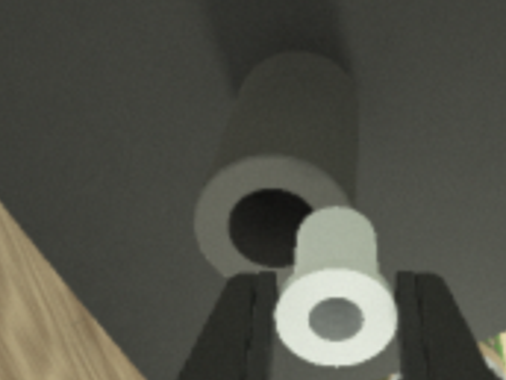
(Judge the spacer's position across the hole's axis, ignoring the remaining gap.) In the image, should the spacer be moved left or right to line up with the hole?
Left
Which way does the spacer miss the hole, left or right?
right
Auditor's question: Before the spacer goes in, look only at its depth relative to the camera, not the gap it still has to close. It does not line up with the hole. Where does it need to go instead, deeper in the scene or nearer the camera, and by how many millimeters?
Deeper in the scene, 3.5 mm
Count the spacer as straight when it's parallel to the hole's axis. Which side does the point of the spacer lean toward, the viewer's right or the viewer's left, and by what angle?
The viewer's left, 2°
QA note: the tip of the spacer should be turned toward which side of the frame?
Right
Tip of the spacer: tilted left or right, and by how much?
Left by 2°
